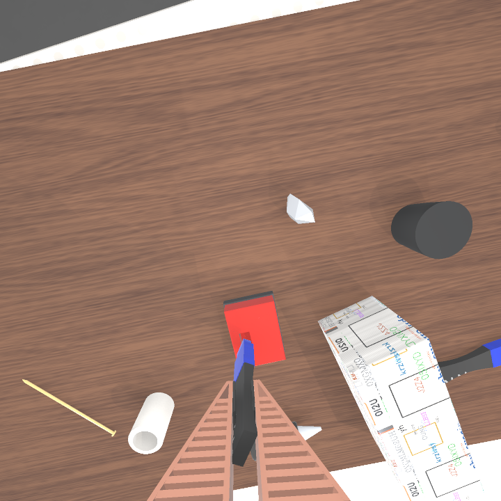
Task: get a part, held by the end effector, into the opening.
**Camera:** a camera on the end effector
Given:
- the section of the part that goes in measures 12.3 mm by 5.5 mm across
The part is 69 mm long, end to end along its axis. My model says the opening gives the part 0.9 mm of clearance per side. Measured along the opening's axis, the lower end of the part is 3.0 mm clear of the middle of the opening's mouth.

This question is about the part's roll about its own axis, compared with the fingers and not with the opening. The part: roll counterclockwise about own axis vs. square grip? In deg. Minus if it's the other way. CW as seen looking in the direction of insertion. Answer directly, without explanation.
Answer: -22
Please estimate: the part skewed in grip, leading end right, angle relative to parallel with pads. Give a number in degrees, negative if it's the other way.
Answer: +1
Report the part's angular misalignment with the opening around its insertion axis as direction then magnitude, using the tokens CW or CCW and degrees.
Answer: CW 33
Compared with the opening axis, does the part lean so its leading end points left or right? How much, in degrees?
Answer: 1° right
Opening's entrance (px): [246, 341]
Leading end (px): [244, 346]
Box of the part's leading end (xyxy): [237, 338, 250, 354]
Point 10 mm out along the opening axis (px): [246, 350]
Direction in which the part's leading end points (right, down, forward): [-0.02, -0.20, 0.98]
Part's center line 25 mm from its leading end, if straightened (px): [244, 373]
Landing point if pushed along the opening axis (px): [244, 343]
